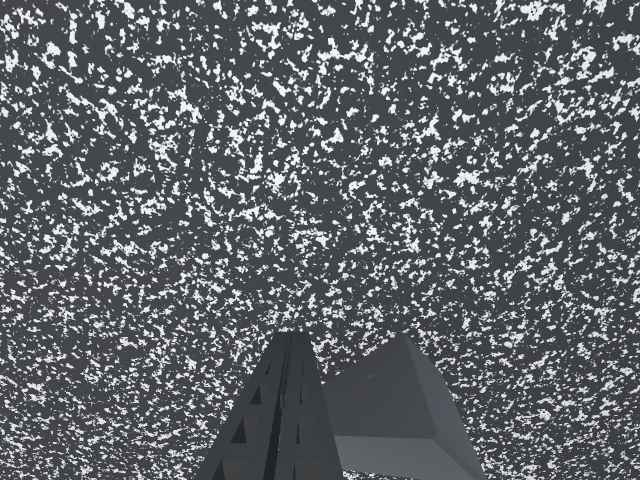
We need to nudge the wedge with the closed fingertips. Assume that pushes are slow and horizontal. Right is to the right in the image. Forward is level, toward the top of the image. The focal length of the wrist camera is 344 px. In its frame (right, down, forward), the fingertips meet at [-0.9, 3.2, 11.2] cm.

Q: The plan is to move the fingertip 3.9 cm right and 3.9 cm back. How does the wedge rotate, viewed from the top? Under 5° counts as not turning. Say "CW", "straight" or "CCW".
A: CW

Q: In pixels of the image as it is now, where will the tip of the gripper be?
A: [401, 424]

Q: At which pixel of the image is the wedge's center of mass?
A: [371, 418]
